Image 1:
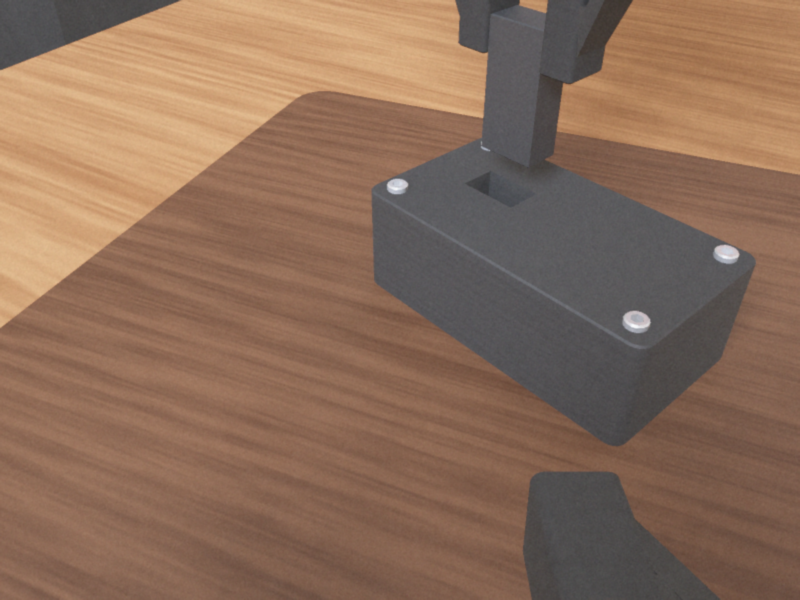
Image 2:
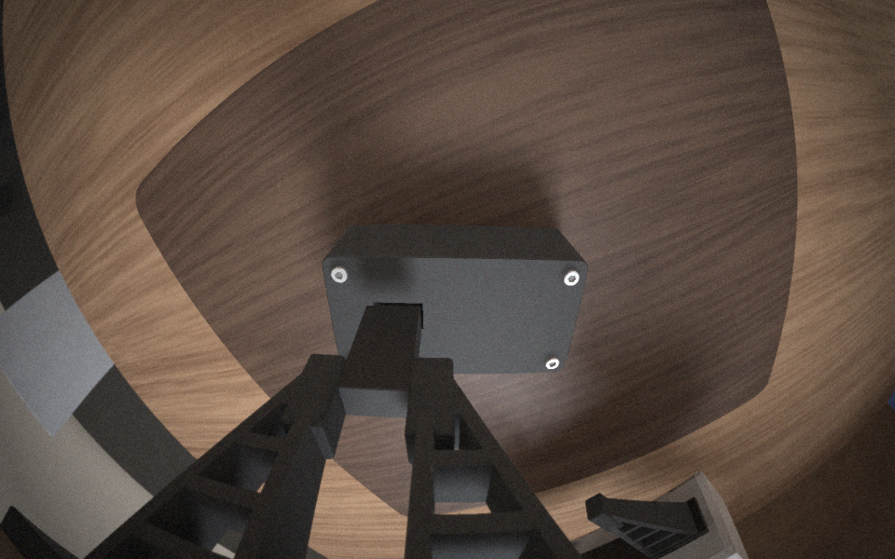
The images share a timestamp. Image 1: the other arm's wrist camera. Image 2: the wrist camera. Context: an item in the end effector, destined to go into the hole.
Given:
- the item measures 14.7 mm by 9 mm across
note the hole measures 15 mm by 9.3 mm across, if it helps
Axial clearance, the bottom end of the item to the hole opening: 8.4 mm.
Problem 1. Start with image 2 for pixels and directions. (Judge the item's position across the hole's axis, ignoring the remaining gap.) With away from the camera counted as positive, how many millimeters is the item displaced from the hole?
-4 mm

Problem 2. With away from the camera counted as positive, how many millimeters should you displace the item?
4 mm

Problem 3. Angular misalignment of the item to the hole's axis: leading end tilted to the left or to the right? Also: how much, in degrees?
0°
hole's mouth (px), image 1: [500, 188]
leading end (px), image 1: [516, 151]
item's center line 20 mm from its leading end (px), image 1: [525, 69]
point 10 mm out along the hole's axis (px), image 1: [503, 151]
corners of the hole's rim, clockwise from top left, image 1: [464, 183], [490, 170], [537, 193], [510, 207]
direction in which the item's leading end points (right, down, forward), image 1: [0.00, 0.78, 0.63]
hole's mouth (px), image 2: [398, 315]
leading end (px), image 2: [394, 319]
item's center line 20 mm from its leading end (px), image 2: [383, 367]
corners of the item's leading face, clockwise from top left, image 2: [366, 304], [420, 305], [421, 332], [370, 331]
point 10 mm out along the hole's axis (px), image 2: [394, 335]
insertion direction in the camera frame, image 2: [0.00, -0.46, 0.89]
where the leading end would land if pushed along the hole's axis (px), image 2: [398, 303]
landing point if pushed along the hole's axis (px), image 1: [513, 182]
